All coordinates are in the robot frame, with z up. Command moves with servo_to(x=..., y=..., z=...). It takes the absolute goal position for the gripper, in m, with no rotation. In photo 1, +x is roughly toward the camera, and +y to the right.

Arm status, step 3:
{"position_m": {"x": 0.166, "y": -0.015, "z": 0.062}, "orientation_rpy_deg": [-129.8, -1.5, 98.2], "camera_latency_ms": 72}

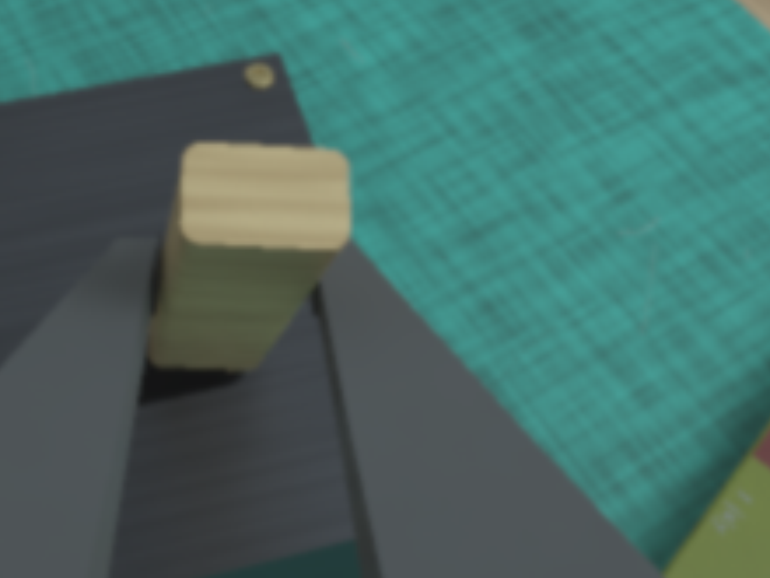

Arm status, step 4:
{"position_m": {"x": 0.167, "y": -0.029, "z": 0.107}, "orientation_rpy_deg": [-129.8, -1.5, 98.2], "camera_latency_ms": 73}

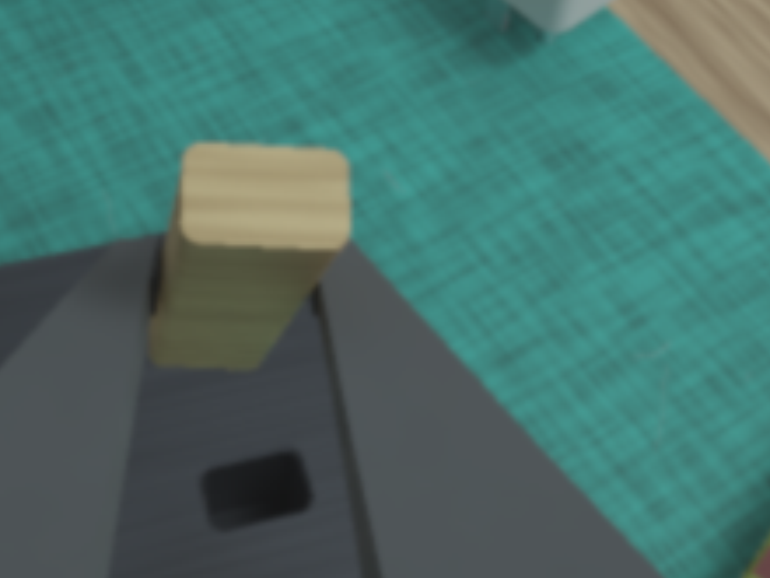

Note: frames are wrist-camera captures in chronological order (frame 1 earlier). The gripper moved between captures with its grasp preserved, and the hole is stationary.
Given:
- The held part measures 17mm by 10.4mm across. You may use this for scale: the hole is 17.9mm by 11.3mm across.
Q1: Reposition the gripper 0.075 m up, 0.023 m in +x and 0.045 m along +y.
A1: servo_to(x=0.190, y=0.016, z=0.182)

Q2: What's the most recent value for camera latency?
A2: 73 ms
